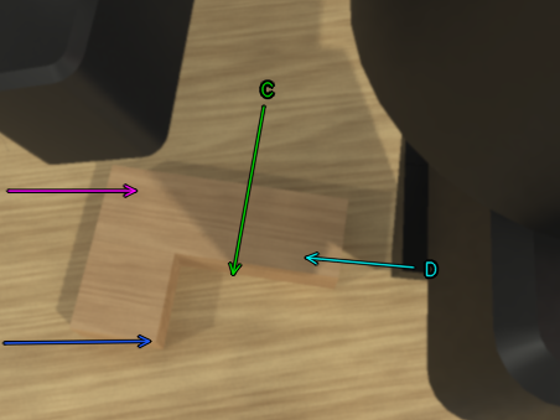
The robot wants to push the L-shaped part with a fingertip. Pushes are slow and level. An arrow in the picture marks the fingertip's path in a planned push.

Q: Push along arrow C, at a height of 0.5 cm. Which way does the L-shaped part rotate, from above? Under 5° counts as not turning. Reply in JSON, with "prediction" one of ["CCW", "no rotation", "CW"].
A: {"prediction": "CW"}
